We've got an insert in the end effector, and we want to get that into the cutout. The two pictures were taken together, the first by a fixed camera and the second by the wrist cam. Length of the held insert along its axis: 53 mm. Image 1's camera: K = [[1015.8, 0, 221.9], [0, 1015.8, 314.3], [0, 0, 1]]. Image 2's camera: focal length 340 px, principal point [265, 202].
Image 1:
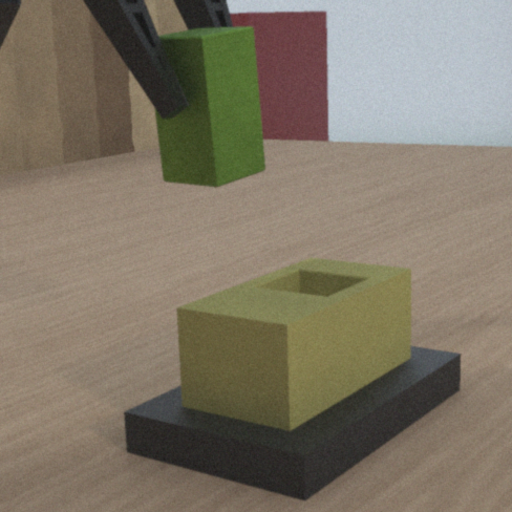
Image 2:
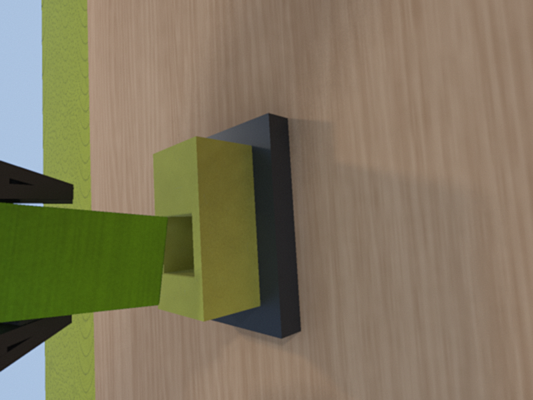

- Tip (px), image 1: [214, 176]
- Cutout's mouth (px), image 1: [312, 282]
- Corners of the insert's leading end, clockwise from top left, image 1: [166, 182], [212, 166], [263, 171], [217, 187]
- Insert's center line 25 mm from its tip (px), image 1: [207, 109]
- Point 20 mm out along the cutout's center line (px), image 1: [311, 227]
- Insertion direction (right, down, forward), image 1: [0.04, 0.96, 0.27]
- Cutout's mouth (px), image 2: [176, 244]
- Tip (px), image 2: [145, 255]
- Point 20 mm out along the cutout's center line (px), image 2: [137, 248]
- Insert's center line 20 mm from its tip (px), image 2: [81, 255]
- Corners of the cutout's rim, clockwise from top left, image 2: [161, 217], [191, 213], [193, 277], [163, 273]
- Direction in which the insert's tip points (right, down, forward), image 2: [0.72, 0.11, 0.69]
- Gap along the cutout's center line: 36 mm
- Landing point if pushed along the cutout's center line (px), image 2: [228, 246]
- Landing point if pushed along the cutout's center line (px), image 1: [218, 269]

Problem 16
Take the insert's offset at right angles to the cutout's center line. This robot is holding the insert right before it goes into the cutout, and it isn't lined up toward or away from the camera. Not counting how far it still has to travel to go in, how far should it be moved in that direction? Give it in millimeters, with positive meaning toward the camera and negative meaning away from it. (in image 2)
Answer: -42 mm

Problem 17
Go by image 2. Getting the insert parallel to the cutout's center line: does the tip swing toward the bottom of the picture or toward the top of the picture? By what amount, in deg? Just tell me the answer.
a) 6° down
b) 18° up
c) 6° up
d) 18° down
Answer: c

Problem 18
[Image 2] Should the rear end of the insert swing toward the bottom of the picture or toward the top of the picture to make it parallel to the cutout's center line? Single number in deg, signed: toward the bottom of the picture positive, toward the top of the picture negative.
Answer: 6

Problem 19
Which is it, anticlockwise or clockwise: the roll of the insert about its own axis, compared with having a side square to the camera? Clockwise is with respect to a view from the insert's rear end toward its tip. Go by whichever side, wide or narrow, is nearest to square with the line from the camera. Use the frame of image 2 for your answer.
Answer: Clockwise

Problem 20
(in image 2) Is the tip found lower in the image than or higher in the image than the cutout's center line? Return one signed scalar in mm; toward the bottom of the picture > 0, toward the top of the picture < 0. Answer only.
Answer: 3

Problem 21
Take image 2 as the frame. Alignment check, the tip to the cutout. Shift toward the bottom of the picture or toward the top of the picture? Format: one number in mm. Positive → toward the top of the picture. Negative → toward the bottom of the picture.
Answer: 3

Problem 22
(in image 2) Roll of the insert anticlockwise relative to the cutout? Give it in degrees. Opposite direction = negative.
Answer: -6

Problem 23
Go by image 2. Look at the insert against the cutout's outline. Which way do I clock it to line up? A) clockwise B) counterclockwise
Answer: B

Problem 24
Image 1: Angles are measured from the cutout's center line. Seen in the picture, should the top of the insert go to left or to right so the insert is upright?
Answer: right

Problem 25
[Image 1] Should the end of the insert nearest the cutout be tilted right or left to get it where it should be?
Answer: left
